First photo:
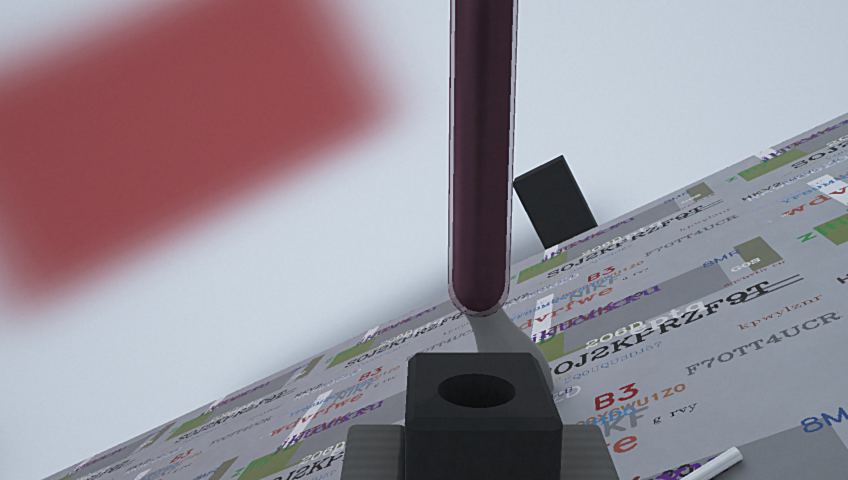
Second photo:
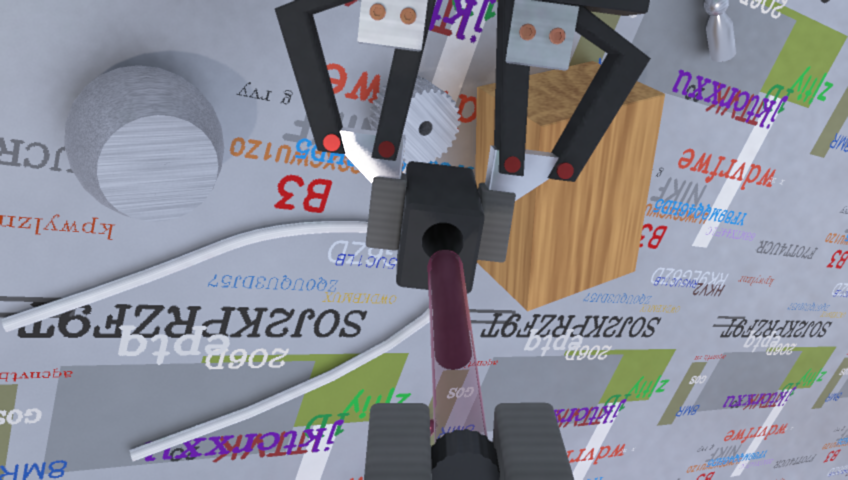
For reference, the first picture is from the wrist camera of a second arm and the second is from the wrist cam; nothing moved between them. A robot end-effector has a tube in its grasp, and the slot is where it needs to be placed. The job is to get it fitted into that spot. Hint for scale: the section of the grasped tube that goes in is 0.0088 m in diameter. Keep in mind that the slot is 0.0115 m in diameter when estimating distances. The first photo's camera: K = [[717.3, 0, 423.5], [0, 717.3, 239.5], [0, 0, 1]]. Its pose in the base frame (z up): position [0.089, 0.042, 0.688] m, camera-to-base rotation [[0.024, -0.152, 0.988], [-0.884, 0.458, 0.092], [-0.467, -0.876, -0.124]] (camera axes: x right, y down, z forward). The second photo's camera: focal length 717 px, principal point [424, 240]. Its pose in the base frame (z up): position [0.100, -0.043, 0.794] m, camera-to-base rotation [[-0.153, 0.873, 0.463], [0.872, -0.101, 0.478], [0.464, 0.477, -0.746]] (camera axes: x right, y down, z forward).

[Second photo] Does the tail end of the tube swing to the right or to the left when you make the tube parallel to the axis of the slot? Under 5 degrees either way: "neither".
neither
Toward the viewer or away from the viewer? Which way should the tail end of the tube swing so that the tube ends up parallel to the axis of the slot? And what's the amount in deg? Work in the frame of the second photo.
0 degrees
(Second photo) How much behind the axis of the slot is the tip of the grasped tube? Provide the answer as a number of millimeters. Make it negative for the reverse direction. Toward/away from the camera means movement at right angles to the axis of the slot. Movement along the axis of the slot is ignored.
0.0
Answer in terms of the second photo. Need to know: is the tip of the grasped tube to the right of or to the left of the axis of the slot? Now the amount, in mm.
0.0 mm
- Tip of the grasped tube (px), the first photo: [478, 315]
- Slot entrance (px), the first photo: [476, 389]
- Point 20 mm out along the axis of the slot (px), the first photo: [479, 258]
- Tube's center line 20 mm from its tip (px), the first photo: [480, 176]
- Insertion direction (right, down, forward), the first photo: [0.00, 0.97, 0.23]
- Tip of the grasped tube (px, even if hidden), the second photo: [444, 259]
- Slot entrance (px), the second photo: [442, 242]
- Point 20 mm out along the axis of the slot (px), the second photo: [445, 274]
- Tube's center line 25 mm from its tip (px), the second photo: [448, 306]
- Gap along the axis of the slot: 11.5 mm
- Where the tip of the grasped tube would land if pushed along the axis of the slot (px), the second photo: [442, 242]
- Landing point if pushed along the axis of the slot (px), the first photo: [476, 389]
